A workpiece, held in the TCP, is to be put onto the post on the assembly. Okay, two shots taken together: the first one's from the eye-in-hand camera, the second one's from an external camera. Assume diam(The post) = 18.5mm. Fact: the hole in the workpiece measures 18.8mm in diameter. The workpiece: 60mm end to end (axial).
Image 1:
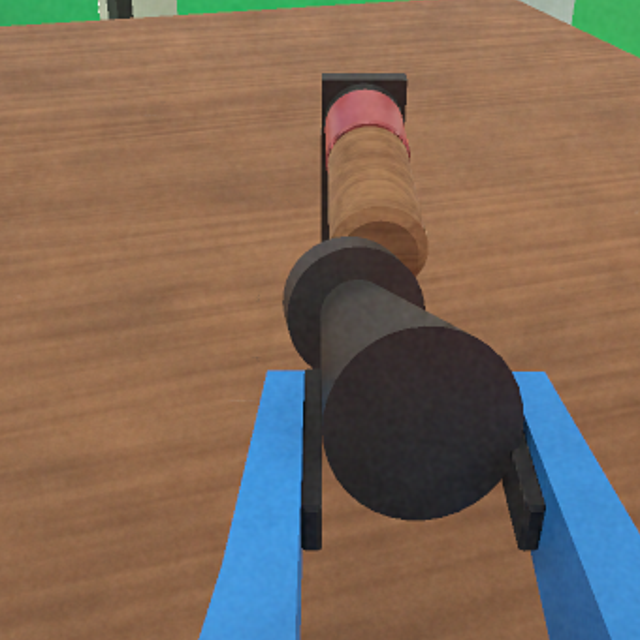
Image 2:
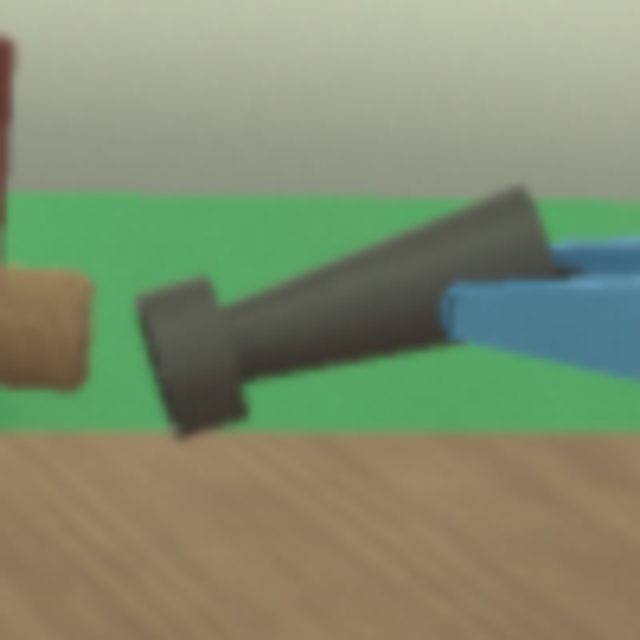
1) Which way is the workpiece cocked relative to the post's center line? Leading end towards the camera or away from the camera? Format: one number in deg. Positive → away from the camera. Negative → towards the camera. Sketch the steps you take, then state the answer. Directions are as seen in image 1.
Leading end at (347, 299)
50 mm back along its center line: (405, 395)
If it were straight, that would be at (357, 512)
The difference has a component of 96.2 px towards the camera
At about 6.11 px/mm, that's 96.2 / 6.11 = 15.7 mm
Its back end leans asin(15.7 / 50) = 18° that way, so its leading end points away from the camera
So: 18
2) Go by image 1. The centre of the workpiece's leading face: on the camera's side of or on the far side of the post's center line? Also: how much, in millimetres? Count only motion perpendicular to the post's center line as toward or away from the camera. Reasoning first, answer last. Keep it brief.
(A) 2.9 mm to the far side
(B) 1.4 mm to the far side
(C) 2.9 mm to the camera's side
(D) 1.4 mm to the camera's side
Image 1: leading end at (347, 299), post at (379, 255)
Image 2: leading end at (155, 368), post at (91, 332)
Let g be the gap along the axis, d the offset away from image 1's camera, and s the offset to the right in image 1
s ≈ -6.5 mm
In image 1 it looks 7.1 mm out along the axis: 0.5 g + 0.87 d + 0.04 s = 7.1
In image 2 it looks 9.8 mm out along the axis: 1.0 g - 0.01 s = 9.8
Solving: g = 9.7 mm, d = 2.9 mm
So: A
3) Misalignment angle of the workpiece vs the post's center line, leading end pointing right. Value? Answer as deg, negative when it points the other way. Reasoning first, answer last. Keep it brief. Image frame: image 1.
Leading end at (347, 299)
50 mm back along its center line: (405, 395)
If it were straight, that would be at (357, 512)
The difference has a component of 57.5 px right
At about 8.16 px/mm, that's 57.5 / 8.16 = 7.0 mm
Its back end leans asin(7.0 / 50) = 8° that way, so its leading end points left
So: -8
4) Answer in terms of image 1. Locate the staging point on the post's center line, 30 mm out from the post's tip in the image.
(391, 351)
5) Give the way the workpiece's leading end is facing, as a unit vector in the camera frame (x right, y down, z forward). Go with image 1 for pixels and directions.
[-0.11, -0.18, 0.98]
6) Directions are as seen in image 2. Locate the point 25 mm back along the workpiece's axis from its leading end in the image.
(315, 320)
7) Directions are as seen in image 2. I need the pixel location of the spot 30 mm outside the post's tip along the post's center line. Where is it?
(290, 345)
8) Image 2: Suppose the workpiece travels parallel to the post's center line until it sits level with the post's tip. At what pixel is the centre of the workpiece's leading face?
(89, 363)
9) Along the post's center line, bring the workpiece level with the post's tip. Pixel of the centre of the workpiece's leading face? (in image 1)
(345, 271)
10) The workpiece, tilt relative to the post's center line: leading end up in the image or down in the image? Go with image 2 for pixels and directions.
Down
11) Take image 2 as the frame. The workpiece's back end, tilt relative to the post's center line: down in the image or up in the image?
Up
